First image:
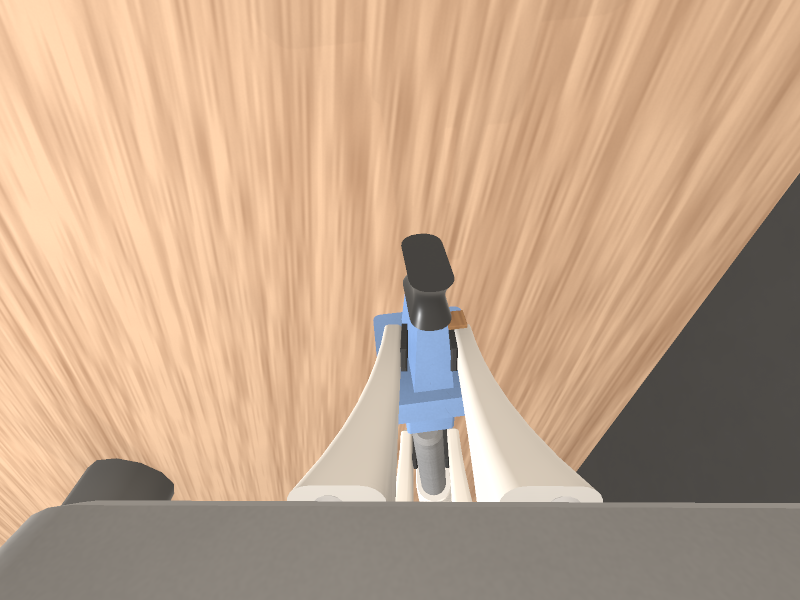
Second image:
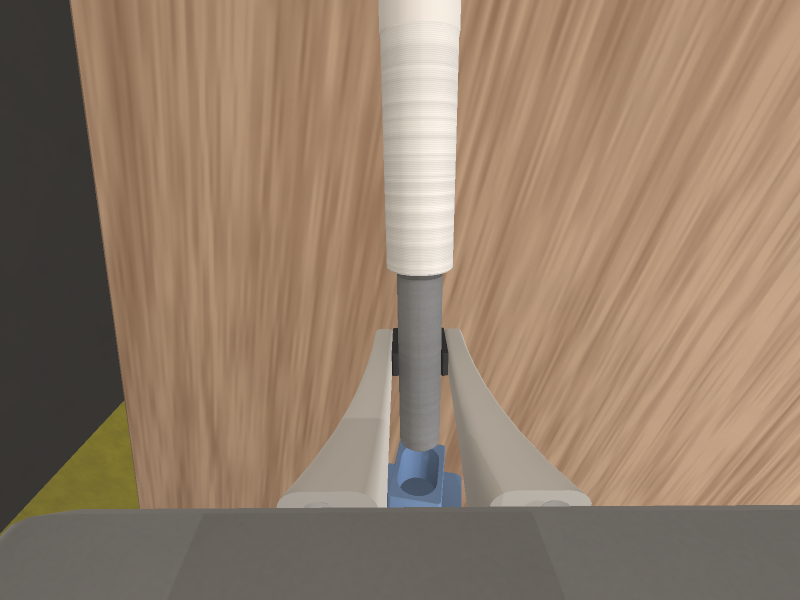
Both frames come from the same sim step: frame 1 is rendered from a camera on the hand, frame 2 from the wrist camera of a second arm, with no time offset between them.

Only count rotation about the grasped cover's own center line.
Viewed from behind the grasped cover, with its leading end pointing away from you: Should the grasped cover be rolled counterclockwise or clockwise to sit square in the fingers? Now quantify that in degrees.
clockwise, 8°
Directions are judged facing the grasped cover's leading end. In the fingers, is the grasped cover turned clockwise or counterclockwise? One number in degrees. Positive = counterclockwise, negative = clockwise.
-8
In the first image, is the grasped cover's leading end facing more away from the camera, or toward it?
away
